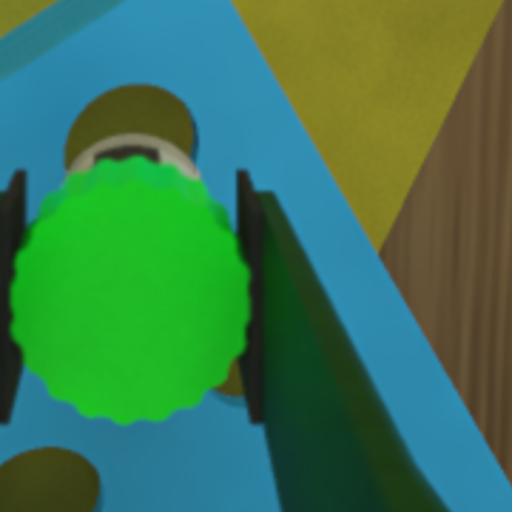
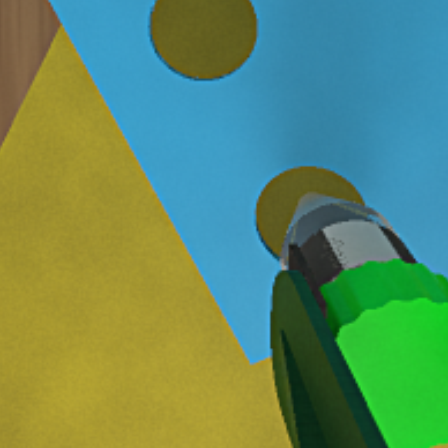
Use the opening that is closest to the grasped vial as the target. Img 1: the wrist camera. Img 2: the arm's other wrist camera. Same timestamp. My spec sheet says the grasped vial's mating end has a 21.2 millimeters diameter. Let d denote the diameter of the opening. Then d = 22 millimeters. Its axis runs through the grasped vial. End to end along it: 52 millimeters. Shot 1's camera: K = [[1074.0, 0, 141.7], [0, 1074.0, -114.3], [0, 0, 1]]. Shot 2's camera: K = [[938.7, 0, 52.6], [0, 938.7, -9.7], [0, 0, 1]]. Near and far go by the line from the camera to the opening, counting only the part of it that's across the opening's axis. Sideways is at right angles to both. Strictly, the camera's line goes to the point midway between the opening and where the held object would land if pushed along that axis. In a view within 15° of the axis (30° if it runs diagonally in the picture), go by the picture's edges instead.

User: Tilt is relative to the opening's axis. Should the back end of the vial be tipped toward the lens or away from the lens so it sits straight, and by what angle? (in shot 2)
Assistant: Toward the lens, 11°
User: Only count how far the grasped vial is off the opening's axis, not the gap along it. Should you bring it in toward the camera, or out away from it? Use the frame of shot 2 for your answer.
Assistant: Out away from it
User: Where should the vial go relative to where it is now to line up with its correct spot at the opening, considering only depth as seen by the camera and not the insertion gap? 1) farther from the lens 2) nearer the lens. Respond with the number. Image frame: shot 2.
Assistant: 1
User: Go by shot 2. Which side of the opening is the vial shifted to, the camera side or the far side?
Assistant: The camera side, 3.4 mm.
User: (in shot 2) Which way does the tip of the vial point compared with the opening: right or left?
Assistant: Left
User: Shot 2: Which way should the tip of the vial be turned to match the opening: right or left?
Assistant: Right
